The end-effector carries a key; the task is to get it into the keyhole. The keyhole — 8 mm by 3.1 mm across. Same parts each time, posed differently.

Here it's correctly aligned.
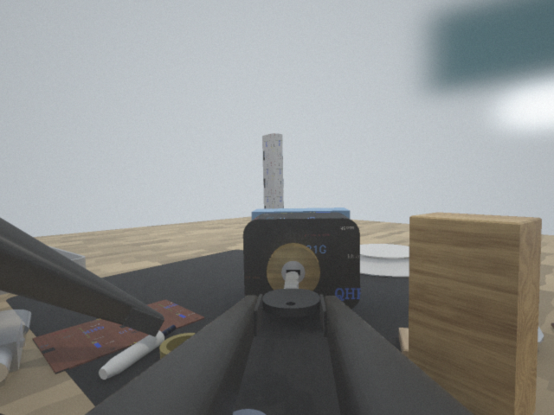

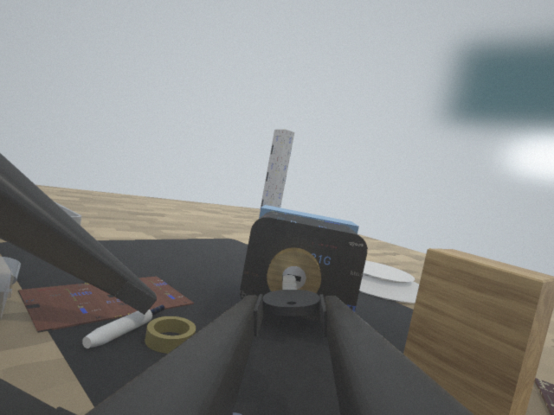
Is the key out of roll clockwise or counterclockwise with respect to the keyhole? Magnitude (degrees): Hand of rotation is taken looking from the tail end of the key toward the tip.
Counterclockwise, 12 degrees
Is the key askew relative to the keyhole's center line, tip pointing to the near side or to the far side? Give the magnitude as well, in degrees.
Far side, 3 degrees
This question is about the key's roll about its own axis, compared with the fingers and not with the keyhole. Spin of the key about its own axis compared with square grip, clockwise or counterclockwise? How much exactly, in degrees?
0 degrees
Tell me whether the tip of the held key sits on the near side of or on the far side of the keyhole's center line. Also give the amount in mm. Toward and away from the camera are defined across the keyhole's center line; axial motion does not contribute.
0 mm
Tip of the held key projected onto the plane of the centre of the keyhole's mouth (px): (289, 276)
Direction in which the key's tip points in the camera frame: [0.02, -0.03, 1.00]

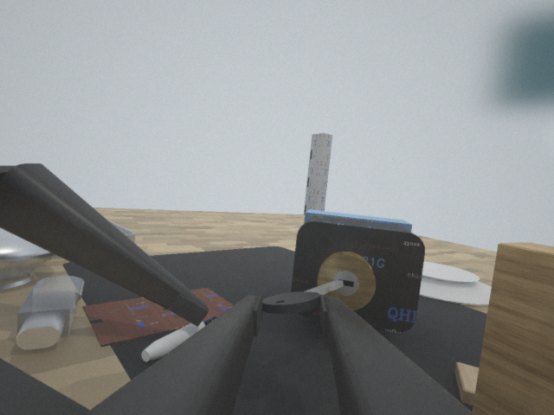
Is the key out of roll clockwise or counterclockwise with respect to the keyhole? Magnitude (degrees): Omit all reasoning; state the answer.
Counterclockwise, 16 degrees
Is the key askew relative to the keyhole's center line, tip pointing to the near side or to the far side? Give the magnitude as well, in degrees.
Far side, 3 degrees
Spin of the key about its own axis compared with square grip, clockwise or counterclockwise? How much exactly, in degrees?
Counterclockwise, 8 degrees
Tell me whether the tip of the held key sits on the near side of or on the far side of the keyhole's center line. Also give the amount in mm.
Near side, 1 mm
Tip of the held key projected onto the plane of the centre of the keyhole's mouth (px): (341, 281)
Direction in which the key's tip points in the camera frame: [0.65, -0.01, 0.76]

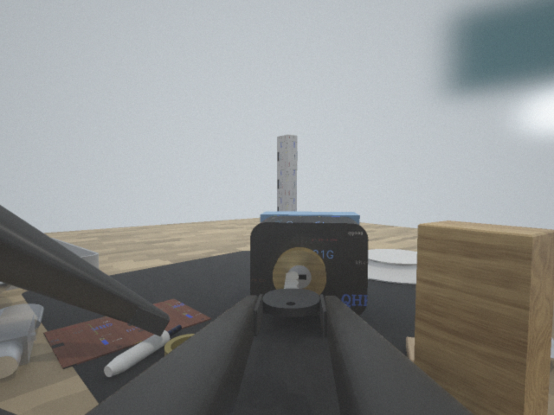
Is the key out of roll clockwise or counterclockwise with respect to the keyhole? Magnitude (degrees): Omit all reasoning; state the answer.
Counterclockwise, 1 degree
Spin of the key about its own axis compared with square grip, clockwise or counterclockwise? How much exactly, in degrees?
0 degrees
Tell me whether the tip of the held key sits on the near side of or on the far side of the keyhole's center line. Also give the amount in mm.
Near side, 1 mm
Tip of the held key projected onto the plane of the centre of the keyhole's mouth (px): (293, 273)
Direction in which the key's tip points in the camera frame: [0.07, -0.07, 1.00]

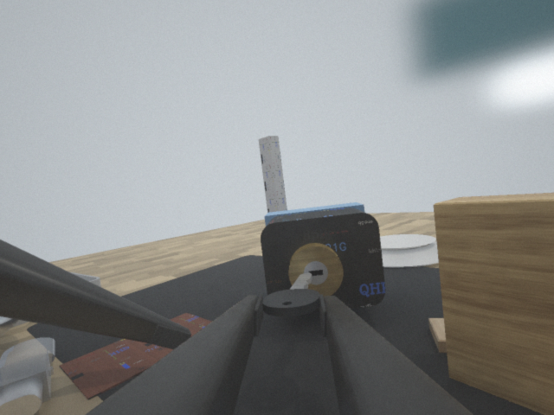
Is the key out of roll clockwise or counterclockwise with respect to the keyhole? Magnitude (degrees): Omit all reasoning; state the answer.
0 degrees
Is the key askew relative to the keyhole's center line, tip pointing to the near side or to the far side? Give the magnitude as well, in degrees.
Far side, 2 degrees
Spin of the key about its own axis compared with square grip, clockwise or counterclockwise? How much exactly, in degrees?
Counterclockwise, 6 degrees
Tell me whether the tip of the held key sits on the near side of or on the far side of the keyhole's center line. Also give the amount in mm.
0 mm
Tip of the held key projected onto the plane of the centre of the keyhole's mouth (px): (307, 274)
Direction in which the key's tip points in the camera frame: [0.26, -0.06, 0.96]
